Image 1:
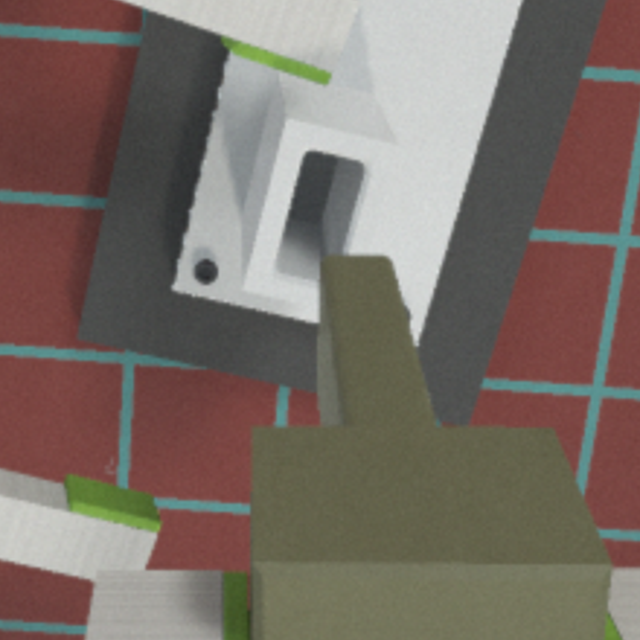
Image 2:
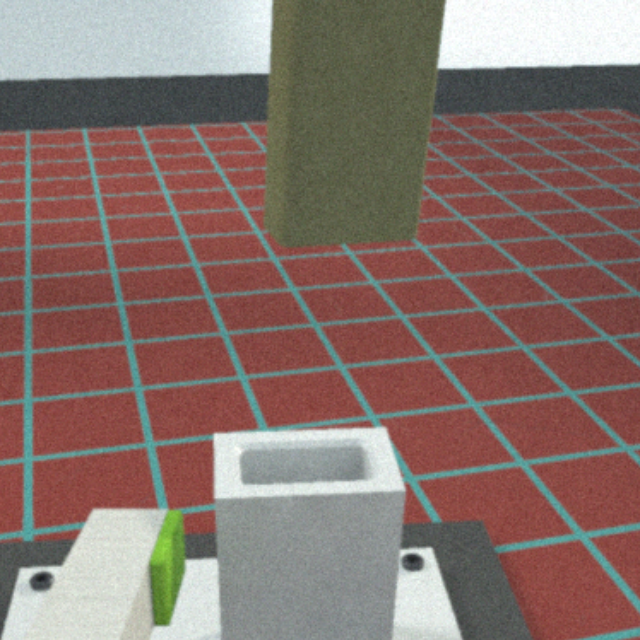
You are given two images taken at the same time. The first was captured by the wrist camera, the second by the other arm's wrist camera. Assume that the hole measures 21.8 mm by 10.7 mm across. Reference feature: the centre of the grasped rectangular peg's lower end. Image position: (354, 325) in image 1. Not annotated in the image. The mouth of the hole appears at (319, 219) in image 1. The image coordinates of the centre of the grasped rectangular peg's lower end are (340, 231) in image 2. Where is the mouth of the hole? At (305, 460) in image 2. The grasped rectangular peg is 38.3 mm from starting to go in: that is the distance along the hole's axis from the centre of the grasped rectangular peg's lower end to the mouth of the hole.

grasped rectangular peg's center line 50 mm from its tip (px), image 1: (381, 481)
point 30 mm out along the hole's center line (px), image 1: (330, 270)
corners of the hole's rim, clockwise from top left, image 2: (238, 445), (365, 441), (375, 476), (240, 482)
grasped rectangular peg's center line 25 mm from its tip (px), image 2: (354, 55)
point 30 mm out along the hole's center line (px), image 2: (309, 294)
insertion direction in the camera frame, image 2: [-0.03, 0.86, 0.51]
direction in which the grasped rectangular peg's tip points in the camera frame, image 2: [-0.07, 0.86, 0.51]
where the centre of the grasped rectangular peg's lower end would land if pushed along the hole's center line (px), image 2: (332, 445)
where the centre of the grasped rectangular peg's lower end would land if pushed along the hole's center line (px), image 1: (337, 253)

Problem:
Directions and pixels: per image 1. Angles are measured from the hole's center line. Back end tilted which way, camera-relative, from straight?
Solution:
Away from the camera.

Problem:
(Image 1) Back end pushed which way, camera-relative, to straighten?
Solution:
Toward the camera.

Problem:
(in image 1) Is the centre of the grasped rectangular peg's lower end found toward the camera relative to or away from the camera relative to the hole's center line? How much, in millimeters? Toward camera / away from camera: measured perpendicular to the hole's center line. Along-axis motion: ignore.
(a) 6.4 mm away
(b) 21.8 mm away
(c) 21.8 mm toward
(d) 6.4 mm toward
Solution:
a

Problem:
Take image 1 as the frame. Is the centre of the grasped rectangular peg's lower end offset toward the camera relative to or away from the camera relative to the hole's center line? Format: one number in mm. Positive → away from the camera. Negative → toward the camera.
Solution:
6.4

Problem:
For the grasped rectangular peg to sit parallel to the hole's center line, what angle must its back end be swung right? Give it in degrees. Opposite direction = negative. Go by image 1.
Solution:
1

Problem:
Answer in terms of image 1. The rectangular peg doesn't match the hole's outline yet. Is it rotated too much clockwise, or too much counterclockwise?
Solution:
It's rotated too much counterclockwise.

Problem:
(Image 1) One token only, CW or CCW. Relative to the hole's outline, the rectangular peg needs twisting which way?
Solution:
CW

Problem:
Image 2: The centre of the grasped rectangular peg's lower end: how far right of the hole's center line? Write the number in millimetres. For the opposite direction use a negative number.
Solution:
4.4

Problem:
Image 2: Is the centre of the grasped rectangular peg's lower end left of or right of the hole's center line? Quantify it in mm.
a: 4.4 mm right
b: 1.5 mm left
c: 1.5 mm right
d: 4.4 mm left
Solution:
a
